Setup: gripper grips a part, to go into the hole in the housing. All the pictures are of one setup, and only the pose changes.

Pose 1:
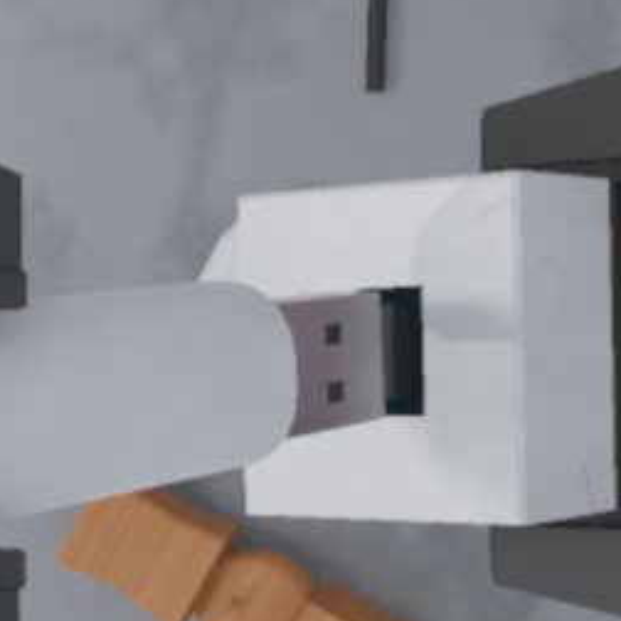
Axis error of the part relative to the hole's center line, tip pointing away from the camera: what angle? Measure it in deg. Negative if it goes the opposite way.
0
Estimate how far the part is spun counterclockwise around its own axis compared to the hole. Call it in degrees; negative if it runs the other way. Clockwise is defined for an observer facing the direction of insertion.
-1
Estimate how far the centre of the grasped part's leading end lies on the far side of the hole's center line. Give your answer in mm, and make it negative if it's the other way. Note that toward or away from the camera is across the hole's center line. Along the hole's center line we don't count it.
-1.5
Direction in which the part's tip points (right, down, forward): [0.66, -0.11, 0.74]

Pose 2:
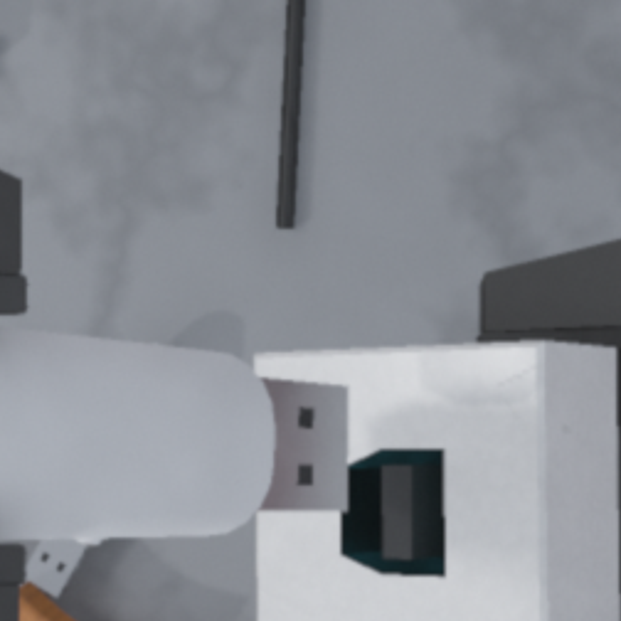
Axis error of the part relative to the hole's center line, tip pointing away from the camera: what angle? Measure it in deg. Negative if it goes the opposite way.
0
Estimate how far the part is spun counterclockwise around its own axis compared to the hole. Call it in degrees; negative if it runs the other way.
-1
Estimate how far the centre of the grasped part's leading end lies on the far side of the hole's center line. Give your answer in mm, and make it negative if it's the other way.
1.5
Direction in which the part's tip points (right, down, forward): [0.61, 0.04, 0.79]

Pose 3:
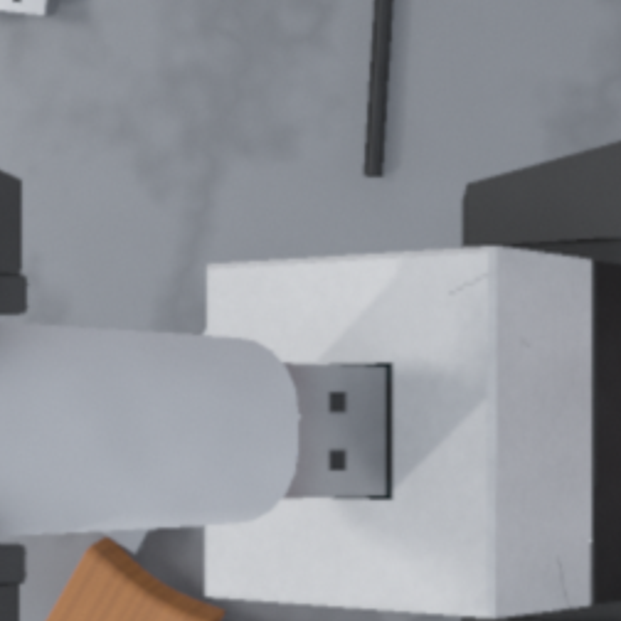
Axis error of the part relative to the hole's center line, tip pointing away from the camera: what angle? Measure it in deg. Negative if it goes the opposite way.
0
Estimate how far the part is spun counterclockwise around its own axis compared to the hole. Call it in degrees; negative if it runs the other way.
0
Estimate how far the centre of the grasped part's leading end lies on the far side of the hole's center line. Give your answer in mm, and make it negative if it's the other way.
0.0
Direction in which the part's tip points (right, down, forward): [0.67, 0.01, 0.75]

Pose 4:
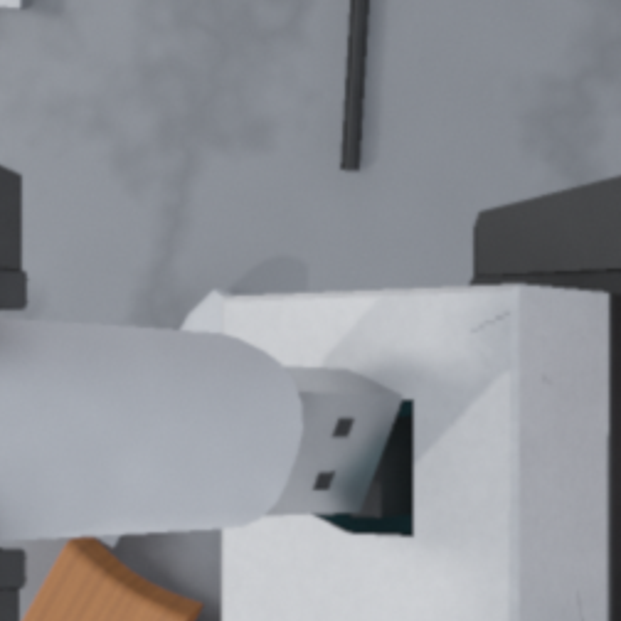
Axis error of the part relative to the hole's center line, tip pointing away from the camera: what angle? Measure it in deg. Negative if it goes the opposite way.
-1
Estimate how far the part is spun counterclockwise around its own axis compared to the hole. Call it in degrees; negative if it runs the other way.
-23
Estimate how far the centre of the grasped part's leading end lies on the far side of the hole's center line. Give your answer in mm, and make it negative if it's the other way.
1.0
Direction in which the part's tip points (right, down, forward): [0.67, 0.01, 0.75]

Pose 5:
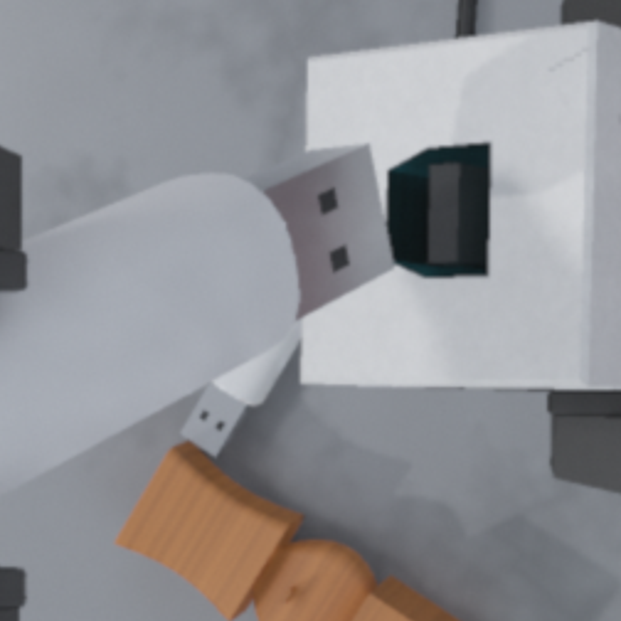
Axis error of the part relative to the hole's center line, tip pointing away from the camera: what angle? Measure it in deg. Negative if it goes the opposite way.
4
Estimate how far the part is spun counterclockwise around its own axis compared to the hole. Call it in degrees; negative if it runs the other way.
1
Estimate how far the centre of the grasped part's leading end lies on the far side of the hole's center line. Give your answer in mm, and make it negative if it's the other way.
1.8
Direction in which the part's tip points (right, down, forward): [0.65, -0.33, 0.68]

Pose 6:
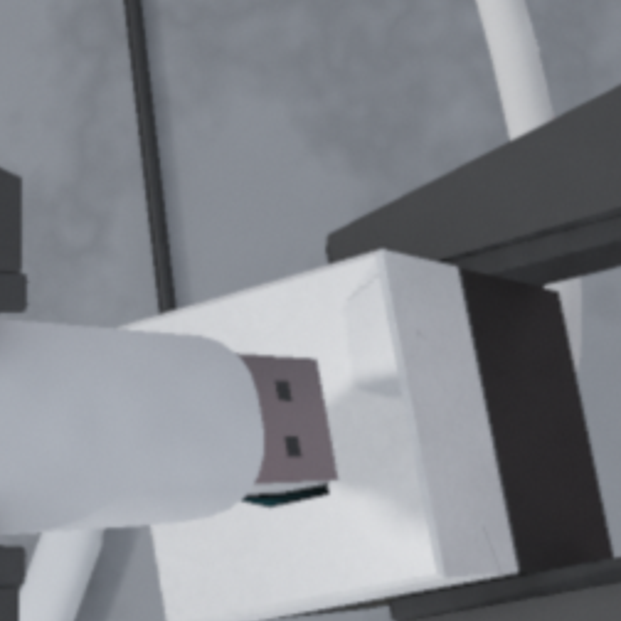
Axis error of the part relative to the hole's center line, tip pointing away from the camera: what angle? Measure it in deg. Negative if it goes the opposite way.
0
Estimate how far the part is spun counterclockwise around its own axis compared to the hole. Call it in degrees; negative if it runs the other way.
-2
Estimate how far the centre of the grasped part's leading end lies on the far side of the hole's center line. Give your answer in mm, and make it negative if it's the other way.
-4.9
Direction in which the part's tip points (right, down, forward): [0.58, 0.01, 0.82]

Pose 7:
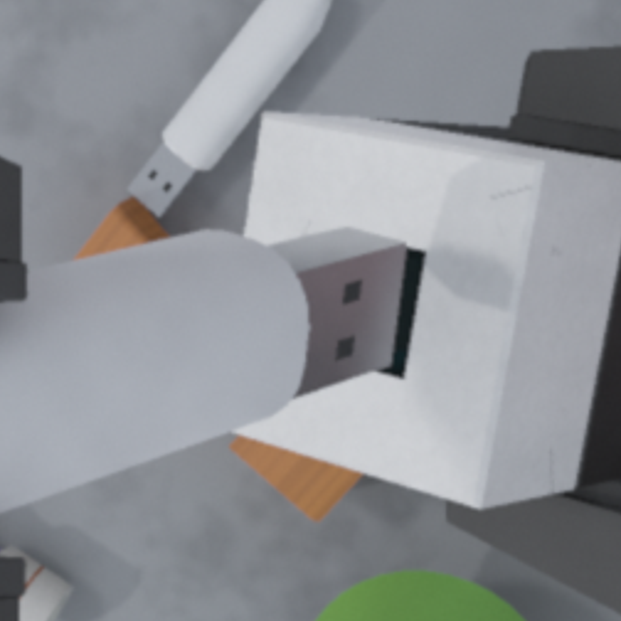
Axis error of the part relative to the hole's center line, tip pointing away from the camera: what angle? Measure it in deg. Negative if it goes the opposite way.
-2
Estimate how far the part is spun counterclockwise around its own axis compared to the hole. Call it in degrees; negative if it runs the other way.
-3
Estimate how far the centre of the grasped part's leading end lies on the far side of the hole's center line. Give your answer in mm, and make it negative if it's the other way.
-3.3
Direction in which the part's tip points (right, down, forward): [0.68, -0.21, 0.70]

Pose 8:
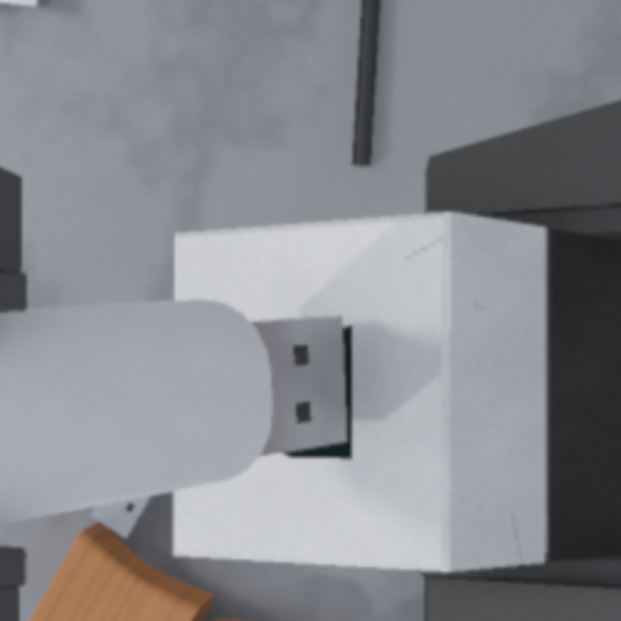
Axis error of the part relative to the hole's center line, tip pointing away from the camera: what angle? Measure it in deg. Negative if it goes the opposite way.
5
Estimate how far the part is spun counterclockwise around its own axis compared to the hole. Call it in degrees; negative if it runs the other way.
0
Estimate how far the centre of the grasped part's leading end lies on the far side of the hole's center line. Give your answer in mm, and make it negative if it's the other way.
-1.1
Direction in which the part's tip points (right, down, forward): [0.60, -0.07, 0.80]
